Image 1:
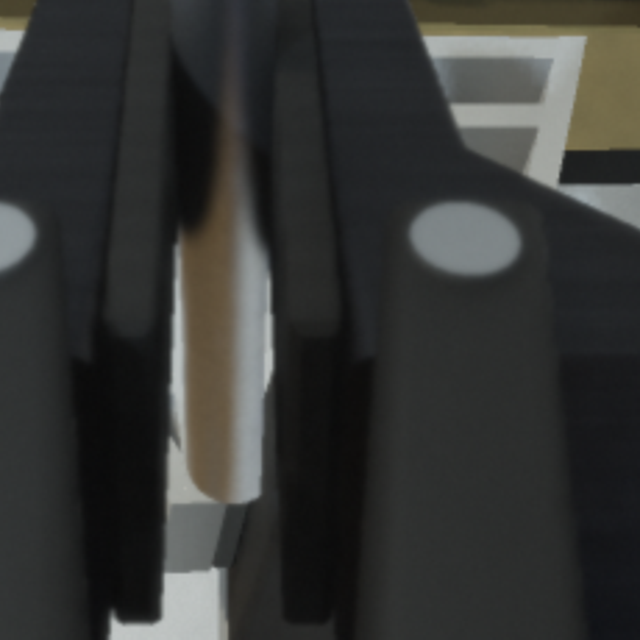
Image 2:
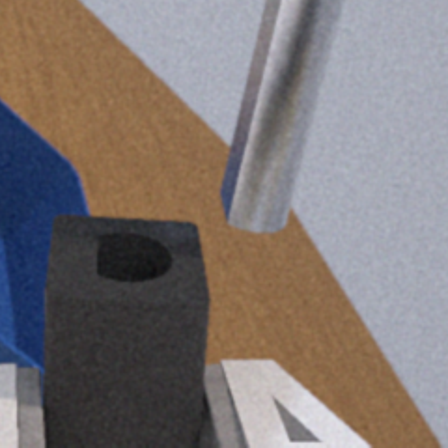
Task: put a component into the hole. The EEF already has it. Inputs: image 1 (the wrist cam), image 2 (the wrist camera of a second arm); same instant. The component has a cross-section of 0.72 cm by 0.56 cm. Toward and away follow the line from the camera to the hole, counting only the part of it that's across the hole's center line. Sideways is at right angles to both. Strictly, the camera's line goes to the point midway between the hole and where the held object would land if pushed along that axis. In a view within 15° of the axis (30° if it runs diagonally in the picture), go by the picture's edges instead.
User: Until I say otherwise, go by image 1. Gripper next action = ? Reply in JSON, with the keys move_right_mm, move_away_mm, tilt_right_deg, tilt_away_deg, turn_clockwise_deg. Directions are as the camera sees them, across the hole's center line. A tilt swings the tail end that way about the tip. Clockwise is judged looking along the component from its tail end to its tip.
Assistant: {"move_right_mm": 8.8, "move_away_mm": 7.1, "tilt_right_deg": 7, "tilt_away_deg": 4, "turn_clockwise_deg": 0}
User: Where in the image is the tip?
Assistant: (232, 456)
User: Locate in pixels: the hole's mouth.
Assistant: (359, 442)
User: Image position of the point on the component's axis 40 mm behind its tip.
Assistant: (235, 130)
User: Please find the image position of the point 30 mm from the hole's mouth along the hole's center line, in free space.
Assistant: (448, 220)
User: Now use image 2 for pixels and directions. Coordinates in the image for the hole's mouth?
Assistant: (126, 256)
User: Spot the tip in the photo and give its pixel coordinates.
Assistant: (245, 211)
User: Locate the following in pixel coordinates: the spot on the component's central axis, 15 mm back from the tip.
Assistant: (284, 57)
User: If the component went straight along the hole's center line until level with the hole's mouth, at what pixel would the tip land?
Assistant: (243, 242)
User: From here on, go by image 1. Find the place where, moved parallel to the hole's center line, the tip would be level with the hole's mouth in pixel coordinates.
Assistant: (226, 476)
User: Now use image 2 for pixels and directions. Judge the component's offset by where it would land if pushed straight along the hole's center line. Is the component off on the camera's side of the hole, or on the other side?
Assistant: the other side
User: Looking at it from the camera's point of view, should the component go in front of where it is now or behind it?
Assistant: front
